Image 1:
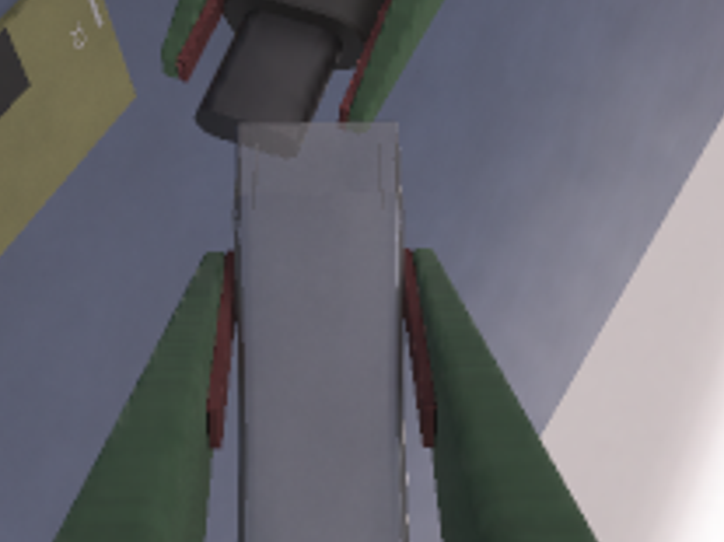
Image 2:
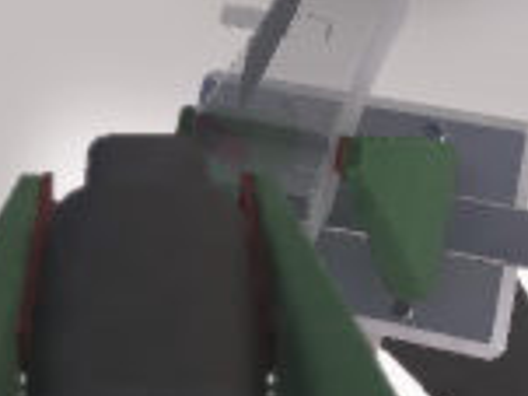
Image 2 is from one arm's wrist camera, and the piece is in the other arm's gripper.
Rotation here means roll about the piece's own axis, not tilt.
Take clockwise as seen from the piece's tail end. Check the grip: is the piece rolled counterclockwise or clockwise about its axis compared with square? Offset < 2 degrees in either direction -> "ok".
ok

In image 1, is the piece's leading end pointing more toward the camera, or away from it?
Away
